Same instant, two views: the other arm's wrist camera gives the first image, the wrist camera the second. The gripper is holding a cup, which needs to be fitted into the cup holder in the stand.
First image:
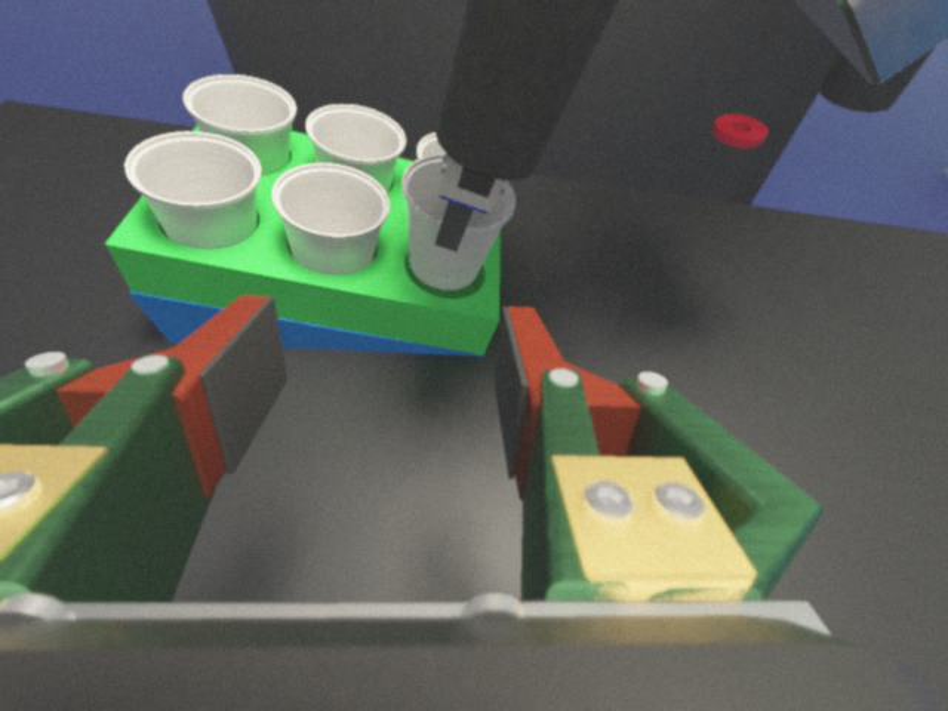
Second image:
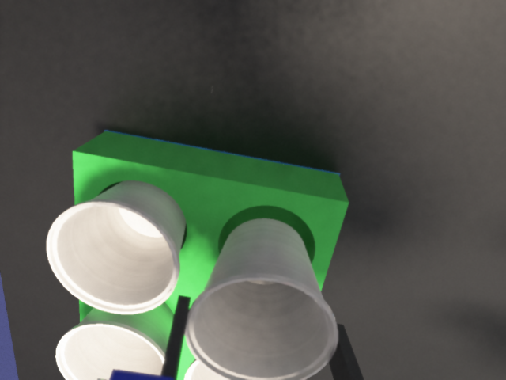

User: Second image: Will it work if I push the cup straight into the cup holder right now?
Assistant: No. Tilt the cup's back end 2.2° toward the camera, pivoting on its leading end. Then push it straight in.
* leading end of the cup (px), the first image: (444,263)
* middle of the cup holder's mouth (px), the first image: (445,267)
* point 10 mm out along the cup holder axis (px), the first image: (449,253)
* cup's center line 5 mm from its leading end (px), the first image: (445,256)
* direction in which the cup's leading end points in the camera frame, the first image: [-0.21, 0.54, 0.81]
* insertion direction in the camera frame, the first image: [-0.24, 0.56, 0.79]
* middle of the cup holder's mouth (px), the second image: (266,248)
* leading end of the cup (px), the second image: (264,253)
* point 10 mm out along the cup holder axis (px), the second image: (265,262)
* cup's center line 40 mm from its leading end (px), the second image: (261,325)
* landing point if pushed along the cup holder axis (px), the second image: (264,250)
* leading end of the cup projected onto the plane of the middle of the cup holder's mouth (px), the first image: (443,266)
